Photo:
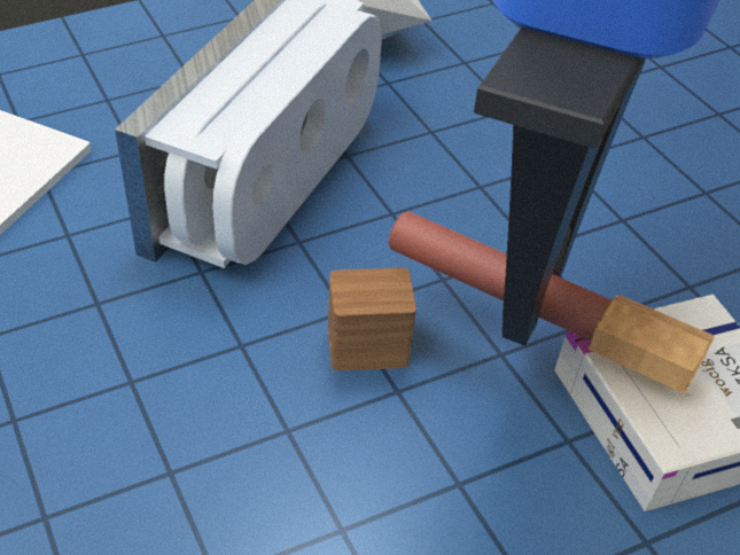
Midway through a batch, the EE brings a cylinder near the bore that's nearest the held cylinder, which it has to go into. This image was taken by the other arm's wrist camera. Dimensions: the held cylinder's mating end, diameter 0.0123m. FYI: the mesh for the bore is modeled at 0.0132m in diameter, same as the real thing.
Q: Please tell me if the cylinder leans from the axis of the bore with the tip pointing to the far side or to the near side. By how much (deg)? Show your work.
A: If it were straight, the cylinder would be seen about 75° from end-on
It's seen about 71° from end-on
Its back end leans 75 - 71 = 4° to the near side, so its tip points to the far side
Answer: 4 degrees to the far side
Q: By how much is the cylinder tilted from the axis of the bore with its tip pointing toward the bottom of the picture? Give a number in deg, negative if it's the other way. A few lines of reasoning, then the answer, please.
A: Tip at x=398, y=229
50 mm back along its center line: x=555, y=300
If it were straight, that would be at x=563, y=286
The difference has a component of 15.3 px toward the bottom of the picture
At about 3.68 px/mm, that's 15.3 / 3.68 = 4.2 mm
Its back end leans asin(4.2 / 50) = 5° that way, so its tip points toward the top of the picture
Answer: -5
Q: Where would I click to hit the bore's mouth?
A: x=263, y=184
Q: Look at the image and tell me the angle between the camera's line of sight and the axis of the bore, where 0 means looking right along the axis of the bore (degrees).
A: 67
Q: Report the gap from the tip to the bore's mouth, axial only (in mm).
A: 45.2
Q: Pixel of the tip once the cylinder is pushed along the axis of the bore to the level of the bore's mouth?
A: x=263, y=183
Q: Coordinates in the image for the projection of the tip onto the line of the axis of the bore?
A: x=397, y=231
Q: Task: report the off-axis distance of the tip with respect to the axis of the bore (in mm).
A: 0.4
